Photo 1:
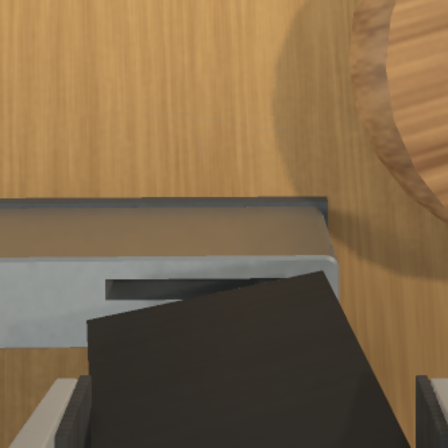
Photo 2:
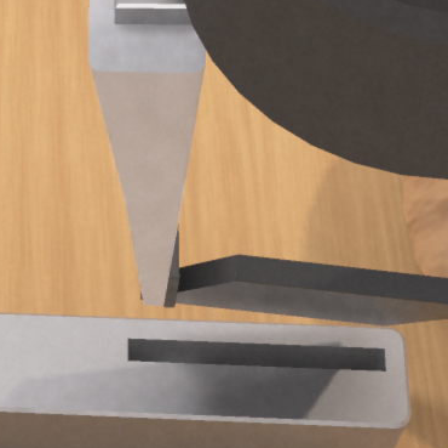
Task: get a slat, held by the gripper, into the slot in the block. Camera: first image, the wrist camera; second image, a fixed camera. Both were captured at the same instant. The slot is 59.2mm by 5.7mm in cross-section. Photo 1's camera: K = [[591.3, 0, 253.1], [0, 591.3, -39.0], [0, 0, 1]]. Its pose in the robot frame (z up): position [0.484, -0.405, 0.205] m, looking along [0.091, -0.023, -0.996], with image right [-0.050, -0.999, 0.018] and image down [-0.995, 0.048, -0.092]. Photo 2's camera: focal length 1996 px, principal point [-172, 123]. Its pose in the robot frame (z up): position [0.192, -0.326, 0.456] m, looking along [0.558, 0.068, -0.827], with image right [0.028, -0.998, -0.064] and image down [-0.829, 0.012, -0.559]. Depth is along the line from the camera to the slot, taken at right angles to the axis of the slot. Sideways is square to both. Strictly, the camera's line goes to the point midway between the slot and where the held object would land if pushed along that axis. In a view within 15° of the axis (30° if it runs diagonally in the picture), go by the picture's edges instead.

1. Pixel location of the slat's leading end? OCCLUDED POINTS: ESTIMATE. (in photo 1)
[211, 301]
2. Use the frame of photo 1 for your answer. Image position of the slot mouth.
[213, 289]
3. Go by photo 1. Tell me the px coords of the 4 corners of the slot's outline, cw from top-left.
[105, 279], [321, 277], [321, 298], [105, 300]
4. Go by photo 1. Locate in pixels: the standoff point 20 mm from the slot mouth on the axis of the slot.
[209, 334]
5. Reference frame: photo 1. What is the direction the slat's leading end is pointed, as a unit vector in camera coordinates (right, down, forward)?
[-0.29, -0.32, 0.90]
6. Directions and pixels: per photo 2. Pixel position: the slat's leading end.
[264, 301]
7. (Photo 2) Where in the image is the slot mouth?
[255, 354]
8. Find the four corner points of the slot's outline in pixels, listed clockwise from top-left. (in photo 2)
[127, 338], [384, 348], [386, 371], [127, 360]
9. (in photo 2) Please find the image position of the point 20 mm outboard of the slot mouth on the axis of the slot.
[266, 320]
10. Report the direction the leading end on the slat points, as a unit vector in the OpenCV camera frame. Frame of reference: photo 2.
[-0.18, 0.15, 0.97]
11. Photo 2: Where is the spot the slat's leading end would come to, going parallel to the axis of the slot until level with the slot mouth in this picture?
[255, 330]
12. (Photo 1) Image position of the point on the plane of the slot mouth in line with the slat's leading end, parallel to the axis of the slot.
[214, 266]
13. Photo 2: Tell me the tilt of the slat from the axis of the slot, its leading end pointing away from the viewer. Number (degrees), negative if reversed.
+14
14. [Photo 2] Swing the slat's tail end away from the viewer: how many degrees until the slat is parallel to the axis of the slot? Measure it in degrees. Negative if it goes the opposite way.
+14
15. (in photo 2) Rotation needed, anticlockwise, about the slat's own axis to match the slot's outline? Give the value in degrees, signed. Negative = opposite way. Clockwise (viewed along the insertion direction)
0
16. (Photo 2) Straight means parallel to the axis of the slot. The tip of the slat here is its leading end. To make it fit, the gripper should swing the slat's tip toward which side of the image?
Right
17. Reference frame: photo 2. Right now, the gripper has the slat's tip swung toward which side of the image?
Left
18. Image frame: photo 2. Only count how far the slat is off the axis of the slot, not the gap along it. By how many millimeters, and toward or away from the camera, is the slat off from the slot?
5.9 mm away from the camera.
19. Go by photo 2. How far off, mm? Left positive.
1.6 mm
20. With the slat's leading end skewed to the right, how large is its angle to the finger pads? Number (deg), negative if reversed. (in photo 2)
-17
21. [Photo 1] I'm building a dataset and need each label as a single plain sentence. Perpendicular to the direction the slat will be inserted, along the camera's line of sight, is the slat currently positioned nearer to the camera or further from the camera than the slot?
It is positioned nearer to the camera.
